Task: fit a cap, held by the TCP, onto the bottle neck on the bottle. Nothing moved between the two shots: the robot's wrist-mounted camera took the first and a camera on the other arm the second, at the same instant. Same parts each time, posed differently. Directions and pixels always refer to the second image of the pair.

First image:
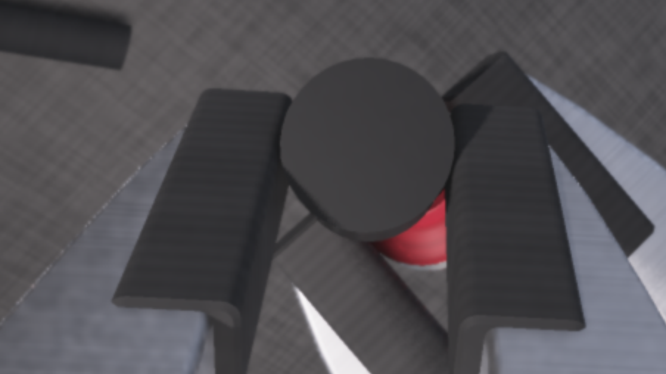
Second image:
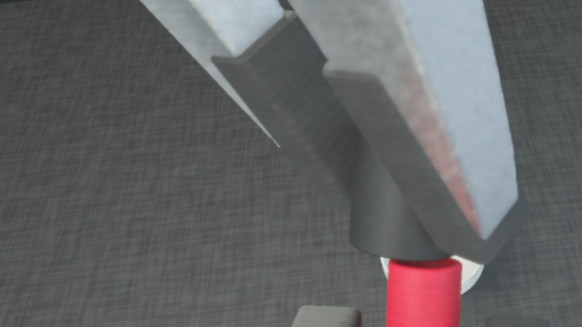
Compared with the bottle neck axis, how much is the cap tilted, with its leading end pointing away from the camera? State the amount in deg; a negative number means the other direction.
4

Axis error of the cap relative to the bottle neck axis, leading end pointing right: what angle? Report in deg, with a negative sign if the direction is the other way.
-4

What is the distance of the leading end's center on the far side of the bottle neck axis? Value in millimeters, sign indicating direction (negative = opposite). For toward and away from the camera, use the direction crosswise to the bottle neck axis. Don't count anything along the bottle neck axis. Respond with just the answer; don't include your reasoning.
3
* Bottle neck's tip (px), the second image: (425, 261)

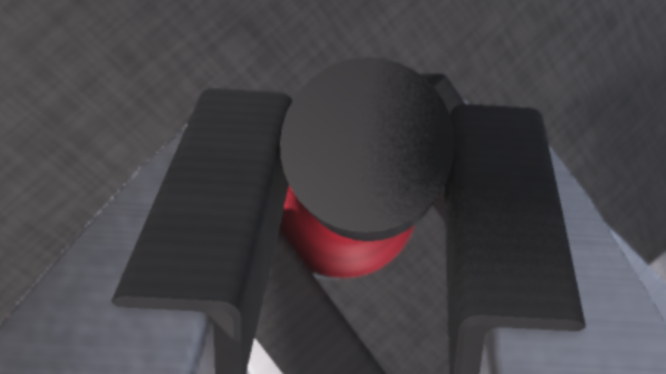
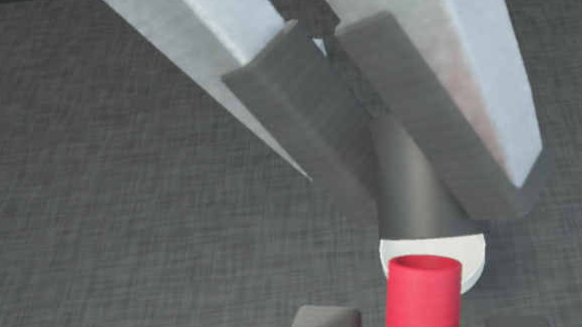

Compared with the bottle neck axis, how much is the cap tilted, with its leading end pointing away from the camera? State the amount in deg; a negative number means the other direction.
-6

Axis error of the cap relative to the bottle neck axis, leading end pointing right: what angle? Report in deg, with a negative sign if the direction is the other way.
6

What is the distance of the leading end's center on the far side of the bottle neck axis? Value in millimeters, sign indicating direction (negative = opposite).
2
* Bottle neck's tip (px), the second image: (425, 261)
